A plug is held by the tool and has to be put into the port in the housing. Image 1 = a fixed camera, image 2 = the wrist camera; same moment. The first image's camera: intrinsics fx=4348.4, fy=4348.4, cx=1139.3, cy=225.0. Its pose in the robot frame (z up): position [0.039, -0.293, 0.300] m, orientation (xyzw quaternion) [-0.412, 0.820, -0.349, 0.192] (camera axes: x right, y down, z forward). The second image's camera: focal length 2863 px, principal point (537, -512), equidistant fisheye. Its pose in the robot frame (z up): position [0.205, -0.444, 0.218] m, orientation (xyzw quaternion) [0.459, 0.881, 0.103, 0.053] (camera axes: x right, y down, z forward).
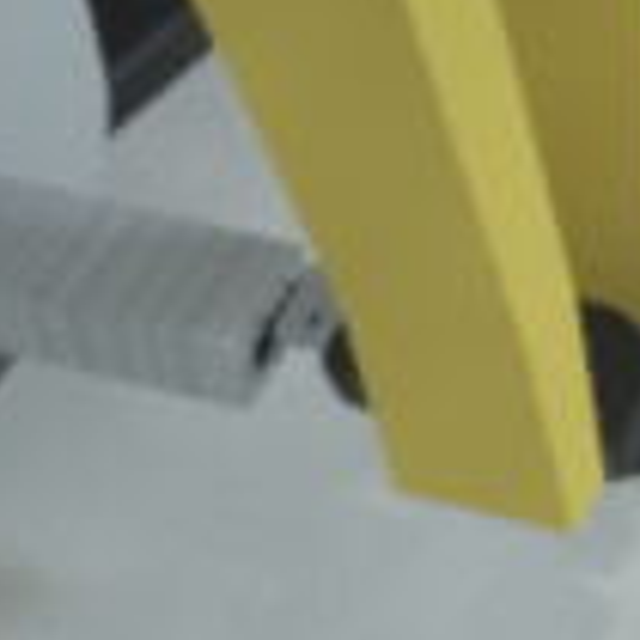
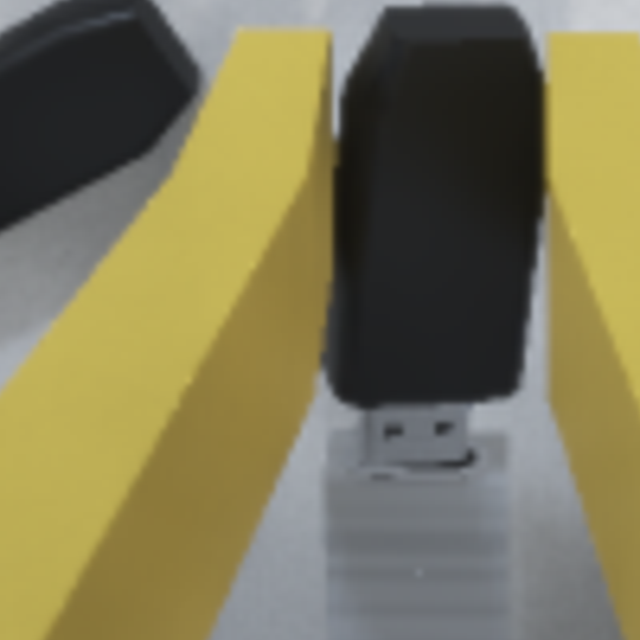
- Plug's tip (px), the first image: (296, 299)
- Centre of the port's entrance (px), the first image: (276, 327)
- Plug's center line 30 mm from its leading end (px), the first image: (597, 393)
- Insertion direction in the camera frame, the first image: [-0.94, -0.21, 0.26]
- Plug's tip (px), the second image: (410, 457)
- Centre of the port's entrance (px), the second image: (416, 457)
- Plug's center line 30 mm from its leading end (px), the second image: (449, 93)
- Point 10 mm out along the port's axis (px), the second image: (414, 342)
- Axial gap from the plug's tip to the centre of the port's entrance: 2.6 mm
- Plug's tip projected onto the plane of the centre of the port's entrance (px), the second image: (411, 486)
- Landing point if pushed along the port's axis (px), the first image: (269, 293)
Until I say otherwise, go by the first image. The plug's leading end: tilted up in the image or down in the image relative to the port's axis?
Up
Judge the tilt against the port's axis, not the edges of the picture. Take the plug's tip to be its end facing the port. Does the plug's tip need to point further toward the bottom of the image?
Yes
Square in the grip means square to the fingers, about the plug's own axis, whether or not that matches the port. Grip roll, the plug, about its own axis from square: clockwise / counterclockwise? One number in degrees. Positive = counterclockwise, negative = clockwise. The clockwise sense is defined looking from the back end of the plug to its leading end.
16
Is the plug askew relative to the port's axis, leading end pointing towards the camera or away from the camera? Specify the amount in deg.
Away, 5 degrees
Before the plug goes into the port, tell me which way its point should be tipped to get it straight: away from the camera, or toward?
Toward
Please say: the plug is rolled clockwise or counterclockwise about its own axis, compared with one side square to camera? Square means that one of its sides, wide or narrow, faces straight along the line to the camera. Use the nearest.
Clockwise
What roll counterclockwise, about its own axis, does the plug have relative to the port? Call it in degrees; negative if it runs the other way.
16
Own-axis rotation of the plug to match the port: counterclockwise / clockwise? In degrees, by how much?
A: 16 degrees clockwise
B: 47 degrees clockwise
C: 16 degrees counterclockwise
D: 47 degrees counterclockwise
A
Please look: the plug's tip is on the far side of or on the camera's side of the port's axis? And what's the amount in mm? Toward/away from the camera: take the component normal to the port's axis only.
Camera's side, 2.8 mm
